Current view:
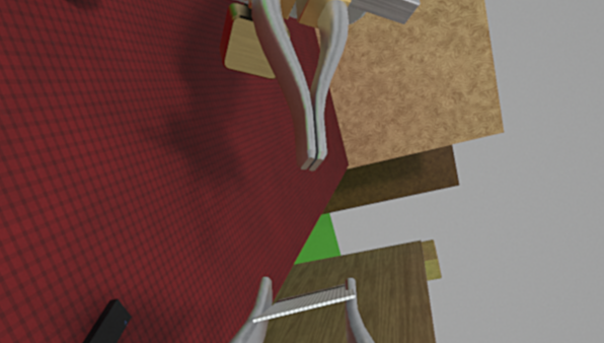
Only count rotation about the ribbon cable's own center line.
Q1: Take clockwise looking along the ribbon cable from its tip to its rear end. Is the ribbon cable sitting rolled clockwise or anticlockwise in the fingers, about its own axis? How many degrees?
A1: Clockwise, 14°

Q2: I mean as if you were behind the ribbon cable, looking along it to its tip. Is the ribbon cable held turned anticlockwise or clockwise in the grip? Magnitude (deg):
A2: Anticlockwise, 14°

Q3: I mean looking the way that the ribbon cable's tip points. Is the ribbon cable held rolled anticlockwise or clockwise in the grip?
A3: Anticlockwise
